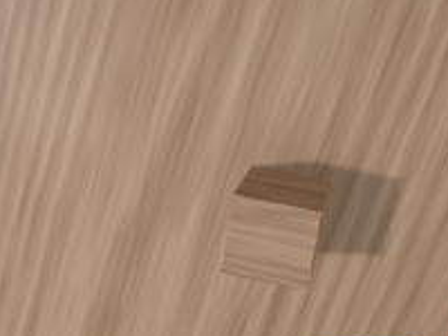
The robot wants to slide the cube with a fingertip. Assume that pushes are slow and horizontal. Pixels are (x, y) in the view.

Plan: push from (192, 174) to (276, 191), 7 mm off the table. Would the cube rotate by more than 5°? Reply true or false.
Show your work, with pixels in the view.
In the view, it goes mostly right.
The center of mass is at (278, 225). Projected to the push's height, it's at (282, 216).
The push's line passes above the center of mass.
Pushing right, above the center of mass, turns it clockwise.
Answer: true
